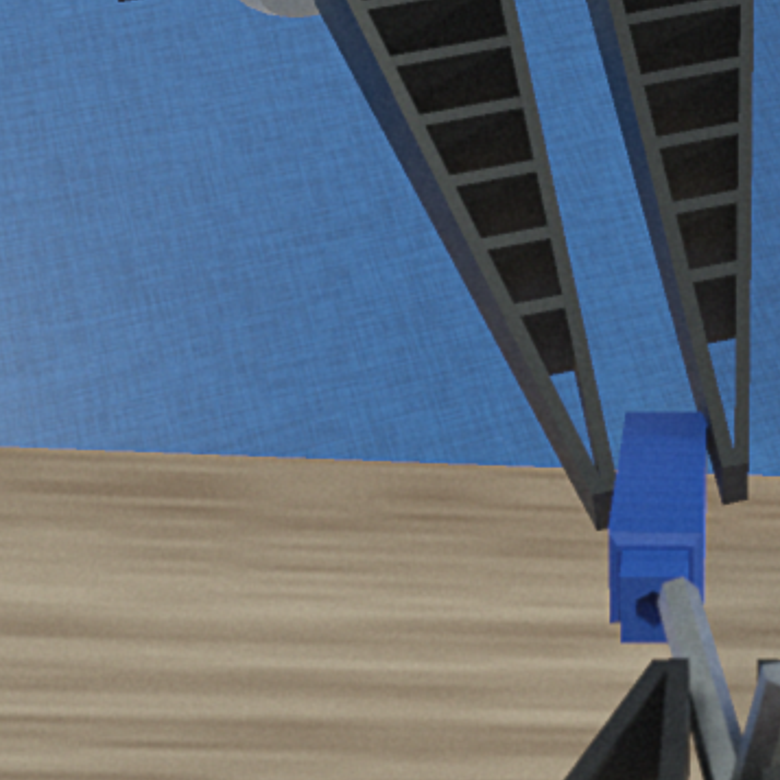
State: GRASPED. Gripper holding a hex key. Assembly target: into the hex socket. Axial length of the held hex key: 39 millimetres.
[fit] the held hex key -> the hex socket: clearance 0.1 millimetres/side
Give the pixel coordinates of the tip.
(677, 594)

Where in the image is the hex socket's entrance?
(653, 610)

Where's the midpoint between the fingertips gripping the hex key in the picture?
(723, 710)

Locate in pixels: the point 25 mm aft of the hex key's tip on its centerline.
(718, 741)

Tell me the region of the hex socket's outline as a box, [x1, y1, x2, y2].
[634, 591, 672, 629]

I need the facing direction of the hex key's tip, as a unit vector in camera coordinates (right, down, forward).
[-0.12, -0.27, 0.96]

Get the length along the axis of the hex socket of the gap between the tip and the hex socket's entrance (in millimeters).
4.8 mm

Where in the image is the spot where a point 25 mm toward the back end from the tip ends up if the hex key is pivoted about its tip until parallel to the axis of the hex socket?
(669, 741)

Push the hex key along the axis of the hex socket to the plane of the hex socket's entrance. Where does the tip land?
(679, 571)

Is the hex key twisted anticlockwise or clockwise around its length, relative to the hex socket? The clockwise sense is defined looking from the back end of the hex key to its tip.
Clockwise

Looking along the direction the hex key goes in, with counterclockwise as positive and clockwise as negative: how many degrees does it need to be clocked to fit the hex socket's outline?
14°

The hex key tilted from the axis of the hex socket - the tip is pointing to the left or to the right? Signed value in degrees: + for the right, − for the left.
-9

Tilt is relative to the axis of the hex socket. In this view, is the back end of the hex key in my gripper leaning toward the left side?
No

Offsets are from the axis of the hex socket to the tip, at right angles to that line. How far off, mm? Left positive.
-2.2 mm

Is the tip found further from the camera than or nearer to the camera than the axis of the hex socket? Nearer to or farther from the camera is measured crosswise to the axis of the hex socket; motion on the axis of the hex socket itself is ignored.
Nearer

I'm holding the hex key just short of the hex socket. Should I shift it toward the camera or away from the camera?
I should shift it away from the camera.

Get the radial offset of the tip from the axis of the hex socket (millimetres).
4.9 mm

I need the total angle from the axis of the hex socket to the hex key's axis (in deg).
9°
